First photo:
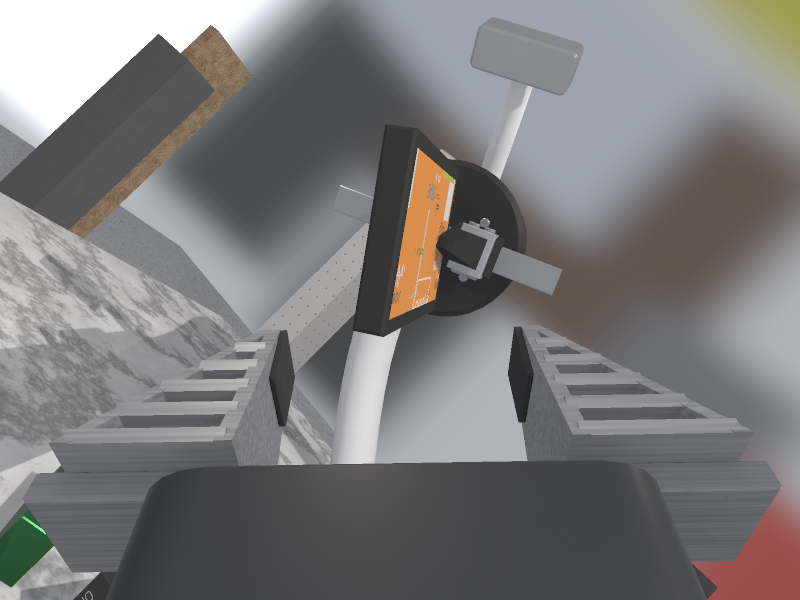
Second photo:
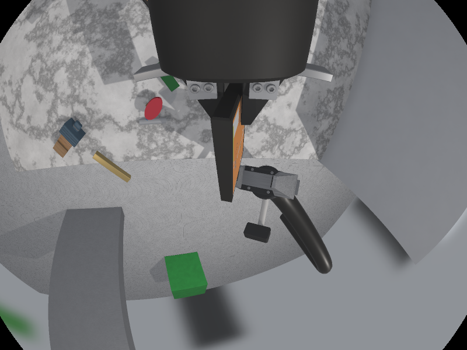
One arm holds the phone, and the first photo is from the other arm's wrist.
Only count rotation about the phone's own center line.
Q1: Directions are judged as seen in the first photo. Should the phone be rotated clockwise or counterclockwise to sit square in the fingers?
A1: clockwise
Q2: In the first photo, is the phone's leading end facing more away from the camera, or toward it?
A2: toward
